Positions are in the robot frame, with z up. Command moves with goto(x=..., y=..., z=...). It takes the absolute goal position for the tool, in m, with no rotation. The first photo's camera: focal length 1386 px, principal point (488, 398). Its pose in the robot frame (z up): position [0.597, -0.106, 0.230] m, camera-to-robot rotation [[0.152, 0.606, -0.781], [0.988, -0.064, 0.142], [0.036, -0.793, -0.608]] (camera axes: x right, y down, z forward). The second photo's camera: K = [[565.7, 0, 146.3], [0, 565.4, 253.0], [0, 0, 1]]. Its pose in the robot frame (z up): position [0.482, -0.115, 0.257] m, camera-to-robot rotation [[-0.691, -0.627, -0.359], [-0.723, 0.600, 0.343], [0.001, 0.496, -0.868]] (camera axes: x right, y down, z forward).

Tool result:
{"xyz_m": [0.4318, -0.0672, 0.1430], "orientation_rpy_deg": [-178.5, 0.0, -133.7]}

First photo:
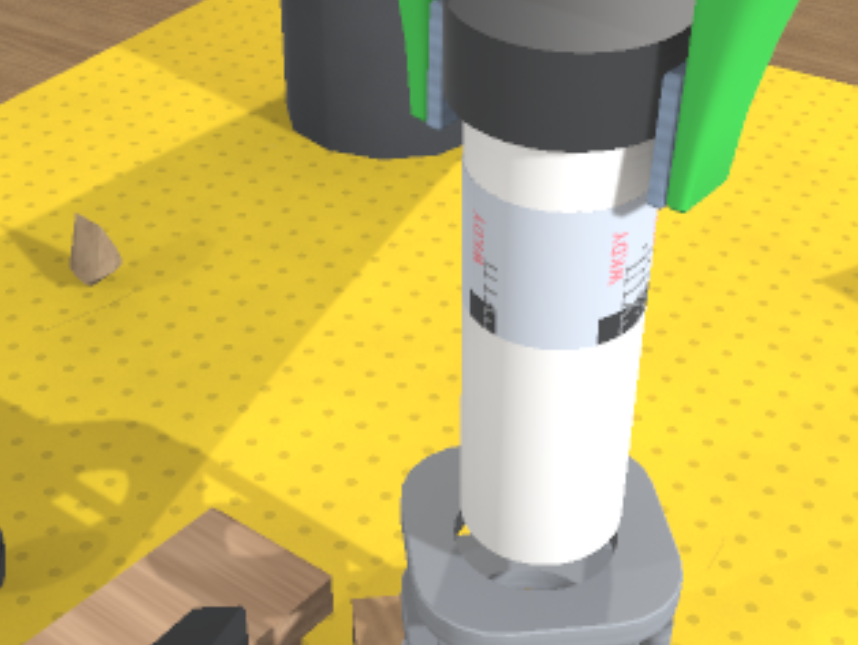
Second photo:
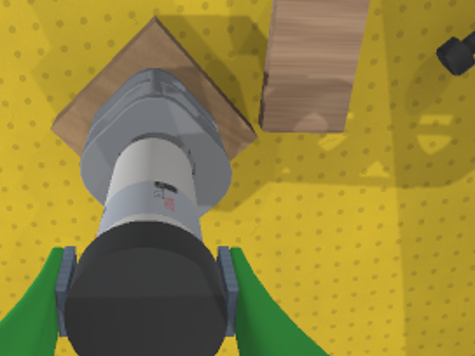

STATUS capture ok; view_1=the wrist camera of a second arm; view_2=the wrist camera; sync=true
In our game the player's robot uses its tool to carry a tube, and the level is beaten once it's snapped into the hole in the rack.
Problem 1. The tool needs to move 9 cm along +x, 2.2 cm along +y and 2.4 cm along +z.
goto(x=0.5218, y=-0.0452, z=0.1670)

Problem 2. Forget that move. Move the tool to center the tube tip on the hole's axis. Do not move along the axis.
goto(x=0.4309, y=-0.0675, z=0.1430)
